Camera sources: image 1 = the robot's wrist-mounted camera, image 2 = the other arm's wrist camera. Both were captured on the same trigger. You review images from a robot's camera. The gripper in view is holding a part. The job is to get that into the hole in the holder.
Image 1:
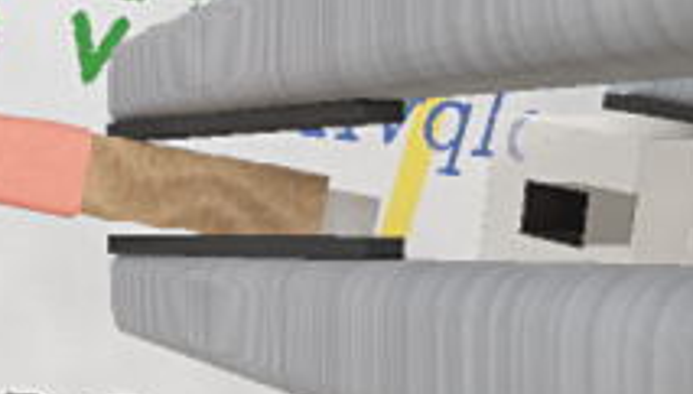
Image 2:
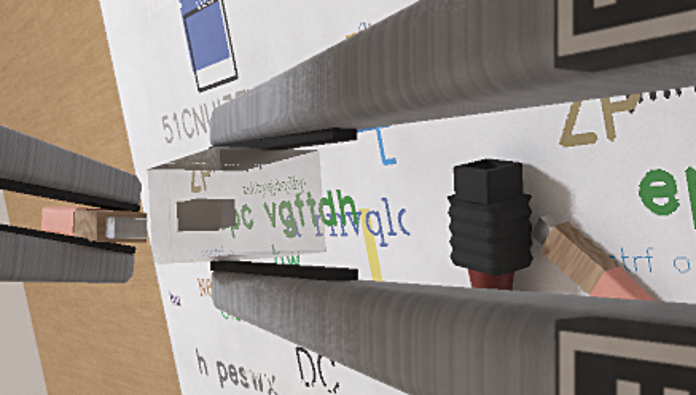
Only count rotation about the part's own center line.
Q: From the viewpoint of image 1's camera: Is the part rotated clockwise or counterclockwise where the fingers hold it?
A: clockwise
